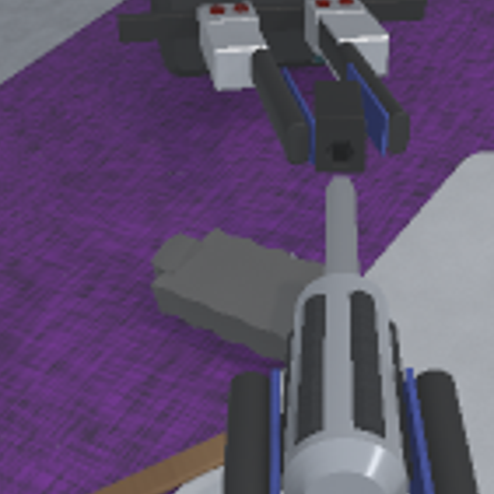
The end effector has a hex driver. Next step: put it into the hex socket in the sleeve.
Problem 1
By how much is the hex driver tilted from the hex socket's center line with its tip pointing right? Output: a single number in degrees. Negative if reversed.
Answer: 1
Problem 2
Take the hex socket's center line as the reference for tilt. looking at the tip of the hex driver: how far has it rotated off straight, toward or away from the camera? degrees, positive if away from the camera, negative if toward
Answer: +7°
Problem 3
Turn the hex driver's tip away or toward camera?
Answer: toward
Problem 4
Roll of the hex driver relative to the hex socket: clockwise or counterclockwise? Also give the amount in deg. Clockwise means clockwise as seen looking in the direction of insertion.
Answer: Hard to tell from this view: somewhere between 5 deg clockwise and 31 deg counterclockwise. A closer look or another angle would help.
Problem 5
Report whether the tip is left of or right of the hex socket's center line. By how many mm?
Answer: left, 1 mm
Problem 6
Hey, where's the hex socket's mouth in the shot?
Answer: x=340, y=153
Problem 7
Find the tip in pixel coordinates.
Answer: x=340, y=187
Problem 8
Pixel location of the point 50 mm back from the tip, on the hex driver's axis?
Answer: x=342, y=292
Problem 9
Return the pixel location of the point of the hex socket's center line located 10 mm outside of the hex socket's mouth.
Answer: x=342, y=171
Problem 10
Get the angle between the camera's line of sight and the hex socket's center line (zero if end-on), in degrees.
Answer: 28 deg
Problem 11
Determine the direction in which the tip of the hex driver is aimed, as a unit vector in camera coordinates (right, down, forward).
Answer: [0.04, -0.47, 0.88]
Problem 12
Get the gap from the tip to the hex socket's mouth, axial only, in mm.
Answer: 20 mm
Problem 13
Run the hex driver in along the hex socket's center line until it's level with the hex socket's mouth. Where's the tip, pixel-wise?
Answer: x=337, y=149
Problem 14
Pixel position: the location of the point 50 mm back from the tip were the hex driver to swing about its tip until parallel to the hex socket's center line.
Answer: x=350, y=317
